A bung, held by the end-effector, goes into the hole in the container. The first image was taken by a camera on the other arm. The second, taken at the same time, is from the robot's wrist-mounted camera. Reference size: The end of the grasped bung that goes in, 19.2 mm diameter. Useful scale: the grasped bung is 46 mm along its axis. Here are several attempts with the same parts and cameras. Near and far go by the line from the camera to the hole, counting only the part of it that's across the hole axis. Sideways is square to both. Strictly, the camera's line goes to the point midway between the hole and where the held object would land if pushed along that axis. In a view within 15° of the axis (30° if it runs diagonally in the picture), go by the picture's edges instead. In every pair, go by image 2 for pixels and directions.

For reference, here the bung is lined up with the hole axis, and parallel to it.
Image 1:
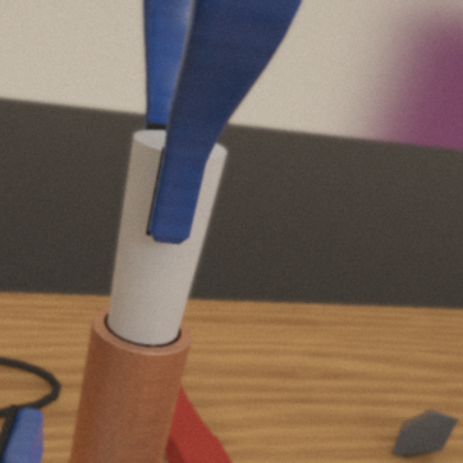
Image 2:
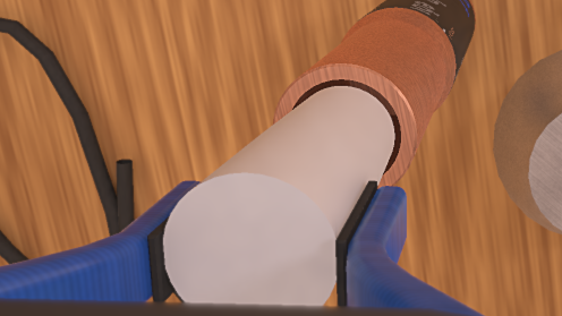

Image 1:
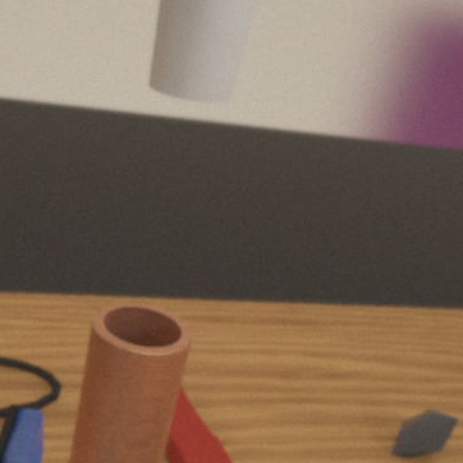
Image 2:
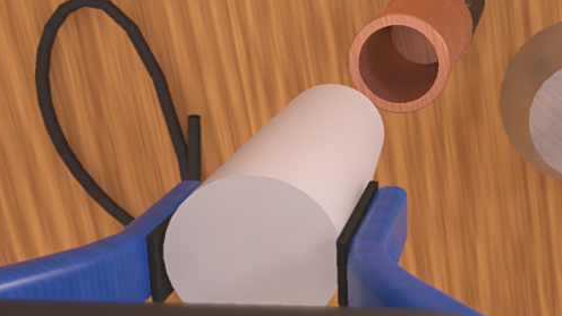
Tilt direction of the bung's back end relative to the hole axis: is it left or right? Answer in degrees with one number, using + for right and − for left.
3
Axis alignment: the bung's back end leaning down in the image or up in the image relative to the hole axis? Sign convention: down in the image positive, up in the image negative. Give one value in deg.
1
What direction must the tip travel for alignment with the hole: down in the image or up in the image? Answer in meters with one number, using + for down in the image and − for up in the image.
0.0003
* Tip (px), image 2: (333, 132)
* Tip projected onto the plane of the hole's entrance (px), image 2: (390, 63)
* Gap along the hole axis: 0.0567 m

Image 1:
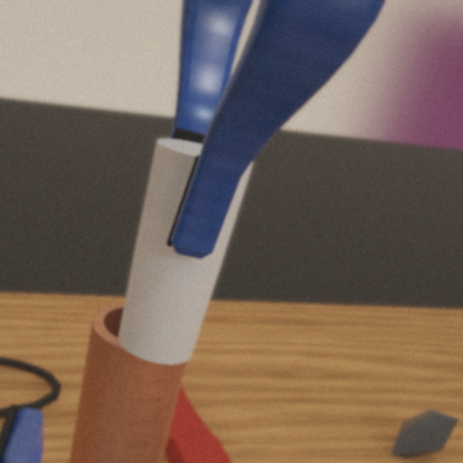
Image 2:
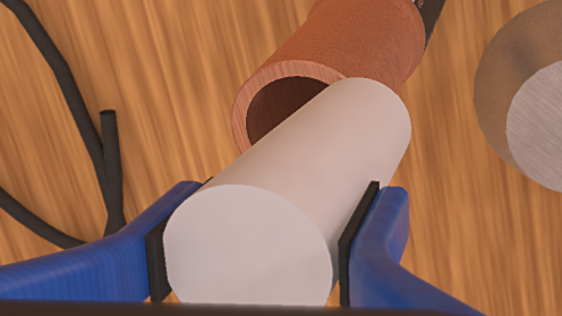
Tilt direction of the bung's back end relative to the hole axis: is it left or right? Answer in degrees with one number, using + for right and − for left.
-6
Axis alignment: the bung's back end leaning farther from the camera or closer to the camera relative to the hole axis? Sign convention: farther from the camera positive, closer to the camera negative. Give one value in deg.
0
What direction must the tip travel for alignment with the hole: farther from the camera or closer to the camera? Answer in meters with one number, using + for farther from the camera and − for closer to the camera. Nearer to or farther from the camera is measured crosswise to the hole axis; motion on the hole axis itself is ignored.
0.0066
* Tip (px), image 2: (361, 125)
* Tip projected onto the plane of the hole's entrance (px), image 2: (362, 123)
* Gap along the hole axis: 0.0010 m

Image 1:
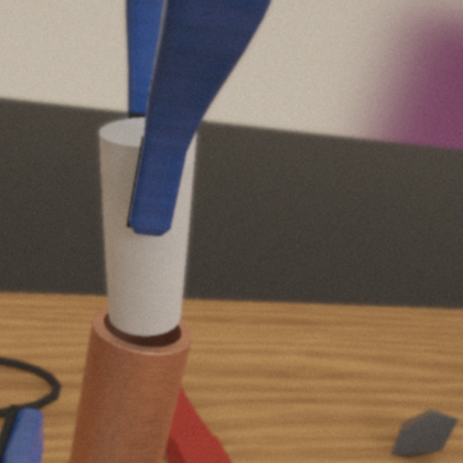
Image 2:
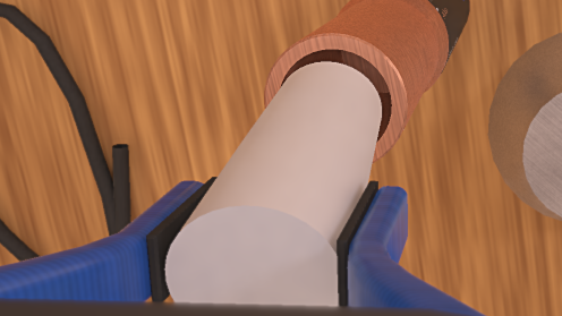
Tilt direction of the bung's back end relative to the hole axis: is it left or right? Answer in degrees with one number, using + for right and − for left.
3
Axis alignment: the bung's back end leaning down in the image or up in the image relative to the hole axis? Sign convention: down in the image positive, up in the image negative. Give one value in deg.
10
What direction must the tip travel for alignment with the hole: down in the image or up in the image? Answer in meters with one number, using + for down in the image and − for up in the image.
0.0000
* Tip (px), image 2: (330, 108)
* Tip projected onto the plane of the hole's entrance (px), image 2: (334, 104)
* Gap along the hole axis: 0.0030 m

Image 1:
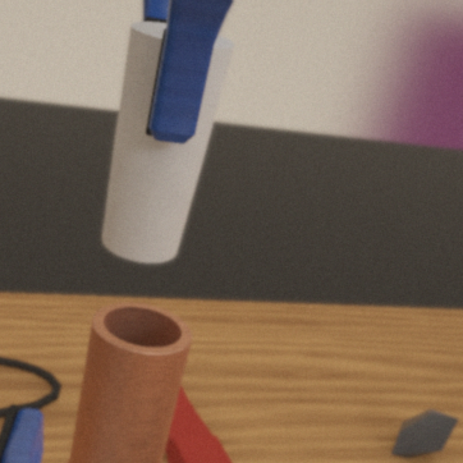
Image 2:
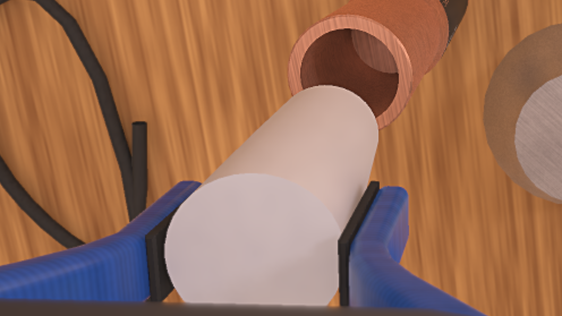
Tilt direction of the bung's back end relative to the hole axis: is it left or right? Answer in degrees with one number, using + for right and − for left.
4
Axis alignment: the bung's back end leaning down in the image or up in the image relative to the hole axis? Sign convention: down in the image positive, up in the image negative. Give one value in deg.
0
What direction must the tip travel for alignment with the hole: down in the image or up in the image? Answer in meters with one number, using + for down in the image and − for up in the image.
-0.0049
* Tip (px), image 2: (327, 134)
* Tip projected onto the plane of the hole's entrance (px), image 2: (355, 100)
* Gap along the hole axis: 0.0222 m
